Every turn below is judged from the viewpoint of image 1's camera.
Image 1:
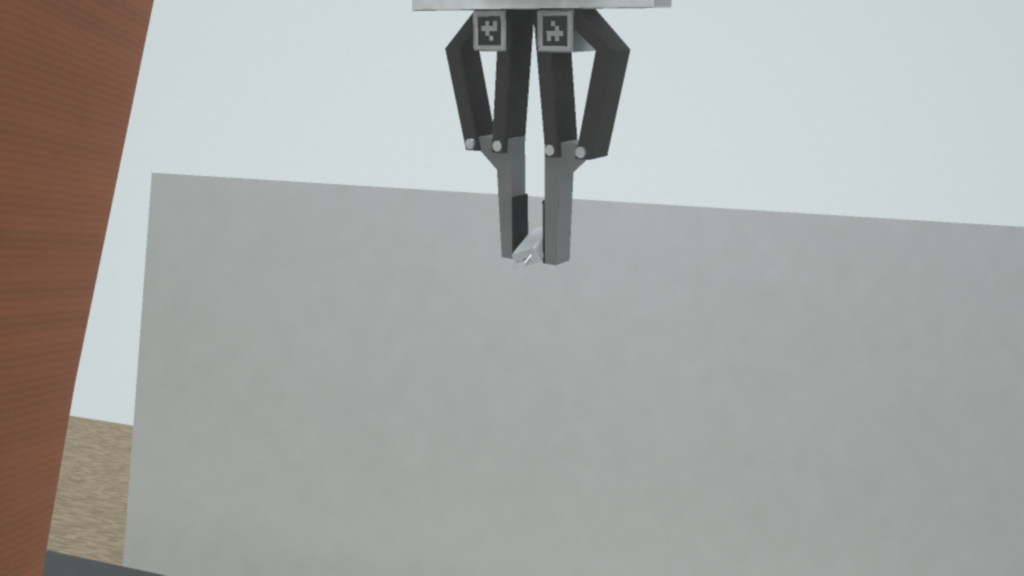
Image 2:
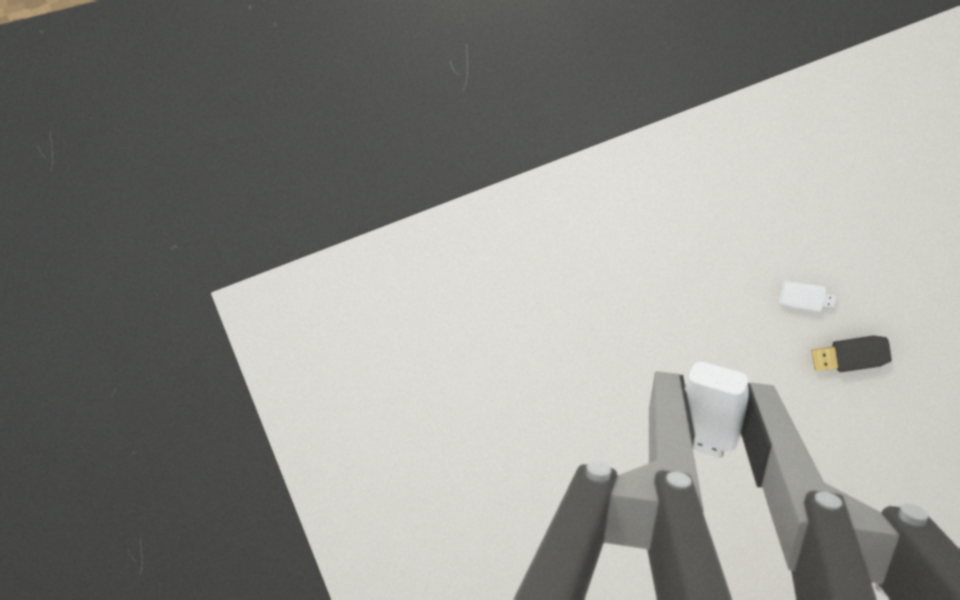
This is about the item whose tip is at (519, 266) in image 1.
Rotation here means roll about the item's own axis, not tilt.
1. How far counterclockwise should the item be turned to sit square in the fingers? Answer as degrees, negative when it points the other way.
-19
